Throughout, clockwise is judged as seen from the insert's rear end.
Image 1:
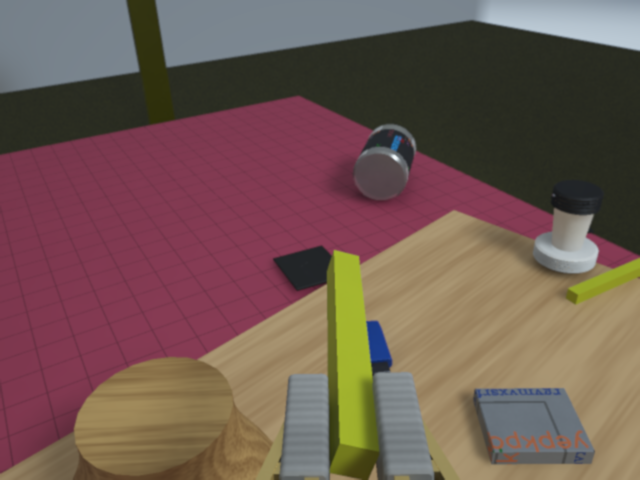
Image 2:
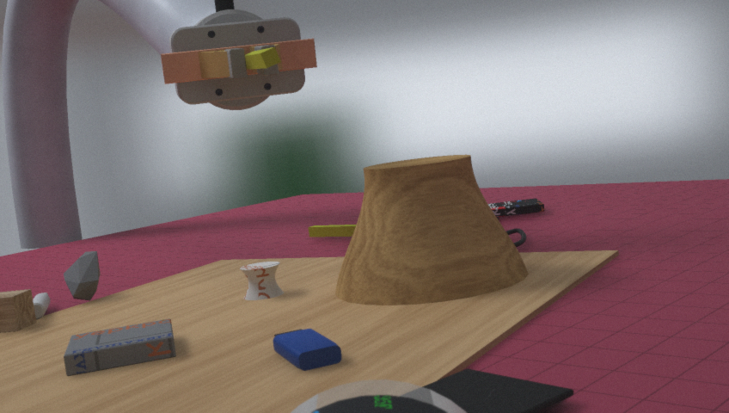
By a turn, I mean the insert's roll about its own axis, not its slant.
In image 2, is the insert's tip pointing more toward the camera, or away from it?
Toward

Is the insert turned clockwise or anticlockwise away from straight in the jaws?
Clockwise
